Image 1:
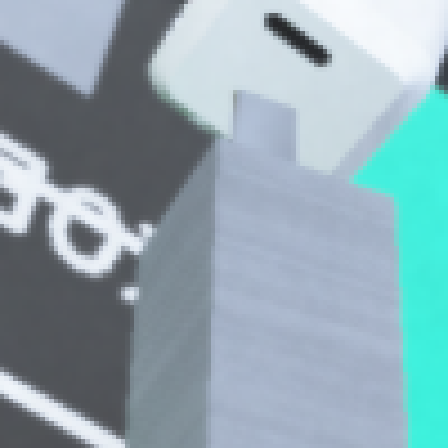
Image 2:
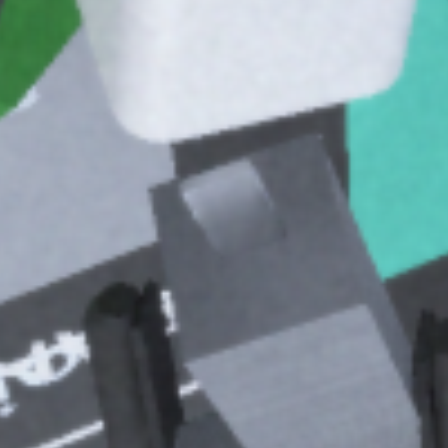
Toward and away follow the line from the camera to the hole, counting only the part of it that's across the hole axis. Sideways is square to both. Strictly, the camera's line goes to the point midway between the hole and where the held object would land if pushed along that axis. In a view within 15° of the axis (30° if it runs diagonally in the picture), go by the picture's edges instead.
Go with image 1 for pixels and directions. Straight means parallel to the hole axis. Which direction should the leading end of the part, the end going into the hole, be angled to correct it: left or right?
right
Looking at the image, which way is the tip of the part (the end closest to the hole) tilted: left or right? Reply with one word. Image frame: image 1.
left
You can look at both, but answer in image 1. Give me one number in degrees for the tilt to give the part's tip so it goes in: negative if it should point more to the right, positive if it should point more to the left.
-18.3°
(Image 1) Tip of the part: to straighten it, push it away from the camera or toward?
Away
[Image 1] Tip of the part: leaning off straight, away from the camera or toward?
Toward
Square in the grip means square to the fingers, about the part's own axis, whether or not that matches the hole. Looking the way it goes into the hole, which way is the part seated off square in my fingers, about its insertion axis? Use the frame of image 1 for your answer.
Clockwise
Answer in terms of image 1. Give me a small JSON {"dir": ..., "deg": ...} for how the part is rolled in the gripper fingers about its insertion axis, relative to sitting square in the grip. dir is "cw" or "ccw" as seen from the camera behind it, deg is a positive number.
{"dir": "cw", "deg": 24.1}
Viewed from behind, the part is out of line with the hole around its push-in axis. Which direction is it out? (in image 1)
Counterclockwise
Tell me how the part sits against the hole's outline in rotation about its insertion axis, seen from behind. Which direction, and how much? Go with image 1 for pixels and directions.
Counterclockwise, 5.8 degrees
